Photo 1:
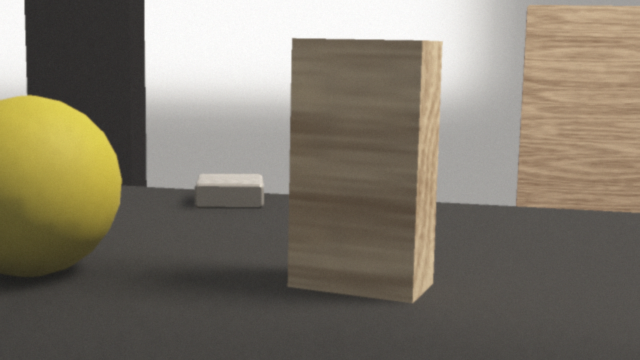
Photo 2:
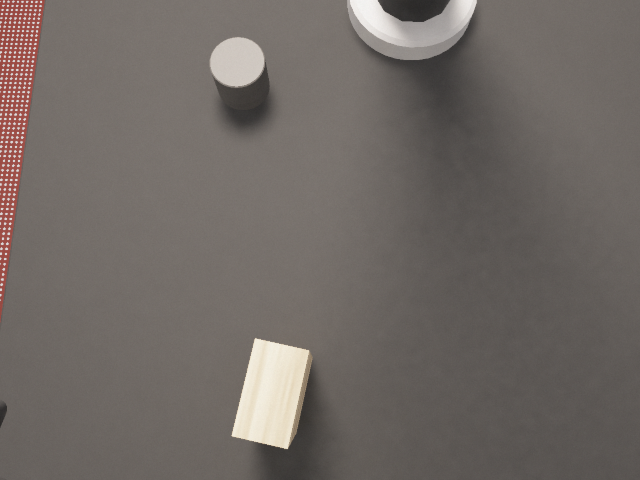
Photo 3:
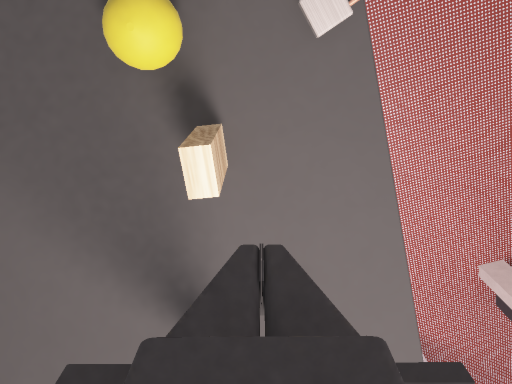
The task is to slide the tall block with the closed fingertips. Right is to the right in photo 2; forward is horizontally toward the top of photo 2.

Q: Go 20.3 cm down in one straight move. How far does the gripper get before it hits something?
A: All the way
